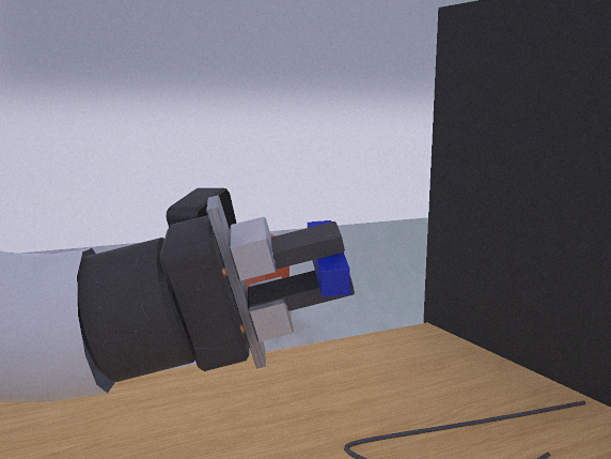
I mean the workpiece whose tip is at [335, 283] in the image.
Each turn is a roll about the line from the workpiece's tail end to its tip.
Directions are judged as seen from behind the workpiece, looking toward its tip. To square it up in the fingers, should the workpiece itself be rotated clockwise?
Yes
